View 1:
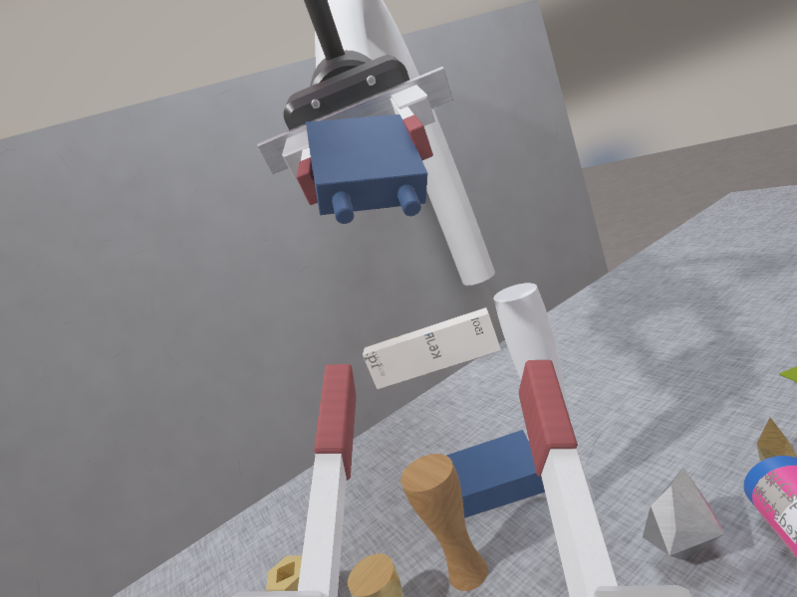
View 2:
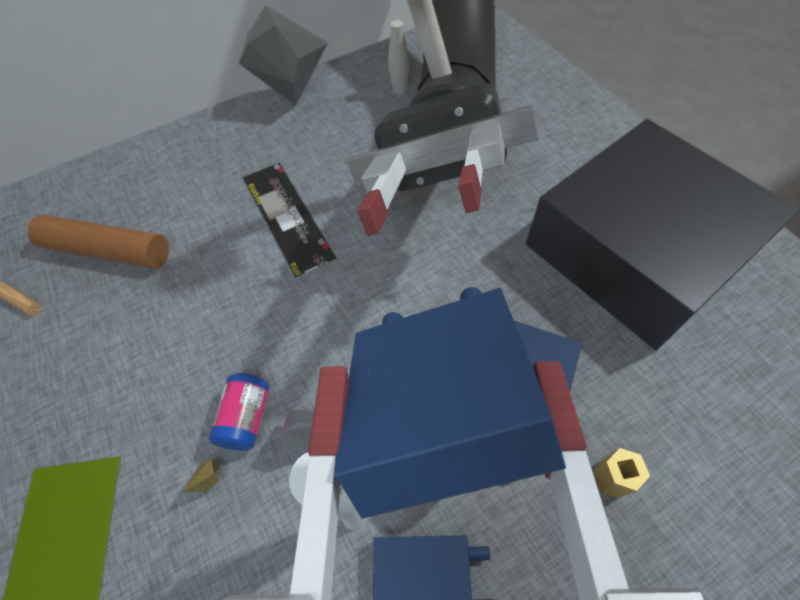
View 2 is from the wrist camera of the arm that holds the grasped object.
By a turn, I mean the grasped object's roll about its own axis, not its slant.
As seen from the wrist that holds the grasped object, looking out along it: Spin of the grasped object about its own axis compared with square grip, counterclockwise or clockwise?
Counterclockwise

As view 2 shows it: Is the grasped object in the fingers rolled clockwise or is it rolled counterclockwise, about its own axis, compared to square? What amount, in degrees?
Counterclockwise, 18°
